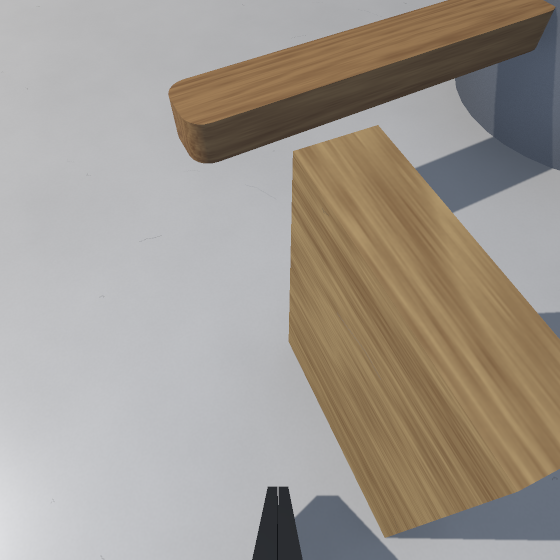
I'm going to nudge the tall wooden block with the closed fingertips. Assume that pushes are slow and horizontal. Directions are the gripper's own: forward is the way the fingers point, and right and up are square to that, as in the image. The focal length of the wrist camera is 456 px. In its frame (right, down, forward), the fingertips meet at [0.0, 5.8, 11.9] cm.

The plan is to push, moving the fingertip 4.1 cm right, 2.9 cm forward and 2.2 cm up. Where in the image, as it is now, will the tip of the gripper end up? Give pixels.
[412, 369]

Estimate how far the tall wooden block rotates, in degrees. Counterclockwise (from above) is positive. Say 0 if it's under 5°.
42

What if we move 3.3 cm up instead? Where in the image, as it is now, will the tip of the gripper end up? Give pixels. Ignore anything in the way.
[277, 392]
